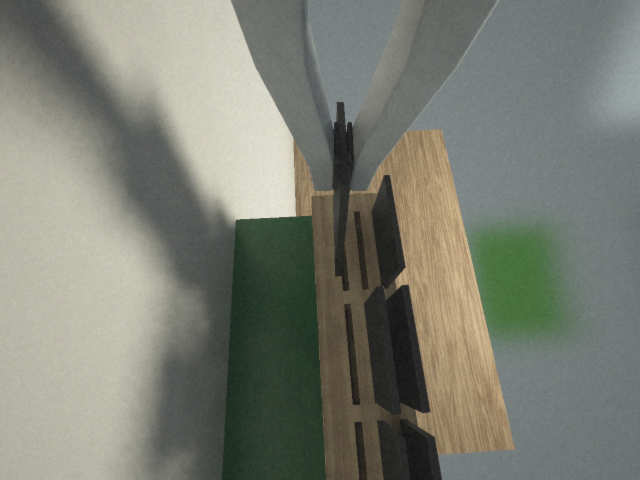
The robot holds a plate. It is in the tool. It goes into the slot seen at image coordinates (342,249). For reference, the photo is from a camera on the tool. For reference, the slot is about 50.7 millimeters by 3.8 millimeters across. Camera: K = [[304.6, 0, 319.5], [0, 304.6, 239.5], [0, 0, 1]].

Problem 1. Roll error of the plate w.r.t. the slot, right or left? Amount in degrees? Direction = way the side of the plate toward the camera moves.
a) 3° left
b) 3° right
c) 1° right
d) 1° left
a

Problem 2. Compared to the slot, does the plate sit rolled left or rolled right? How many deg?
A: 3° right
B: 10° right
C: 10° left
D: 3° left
D

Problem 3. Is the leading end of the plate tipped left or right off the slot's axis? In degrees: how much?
Right, 3°

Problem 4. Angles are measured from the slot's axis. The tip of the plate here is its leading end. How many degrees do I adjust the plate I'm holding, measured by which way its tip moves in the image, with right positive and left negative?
-3°

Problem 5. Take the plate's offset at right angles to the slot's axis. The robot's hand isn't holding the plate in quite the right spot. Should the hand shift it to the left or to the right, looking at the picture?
It should shift it to the right.

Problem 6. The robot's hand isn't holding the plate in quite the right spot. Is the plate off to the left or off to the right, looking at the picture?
It's off to the left.

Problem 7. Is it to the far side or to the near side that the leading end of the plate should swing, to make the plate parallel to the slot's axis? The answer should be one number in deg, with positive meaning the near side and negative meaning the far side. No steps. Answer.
-11

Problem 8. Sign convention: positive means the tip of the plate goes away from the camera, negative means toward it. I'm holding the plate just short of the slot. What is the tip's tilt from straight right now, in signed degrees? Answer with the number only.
-11

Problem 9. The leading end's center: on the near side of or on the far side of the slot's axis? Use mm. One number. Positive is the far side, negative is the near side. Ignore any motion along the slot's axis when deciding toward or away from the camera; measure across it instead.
2

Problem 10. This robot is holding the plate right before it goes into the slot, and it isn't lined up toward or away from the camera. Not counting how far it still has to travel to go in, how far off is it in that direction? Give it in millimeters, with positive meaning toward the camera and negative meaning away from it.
-2 mm
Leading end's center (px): (336, 237)
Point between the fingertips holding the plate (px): (340, 172)
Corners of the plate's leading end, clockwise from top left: (332, 203), (338, 203), (341, 276), (335, 276)
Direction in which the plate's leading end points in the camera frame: [0.01, 0.56, 0.83]
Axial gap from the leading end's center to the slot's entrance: 13 mm
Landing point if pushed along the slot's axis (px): (335, 245)
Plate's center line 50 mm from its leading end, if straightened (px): (342, 190)
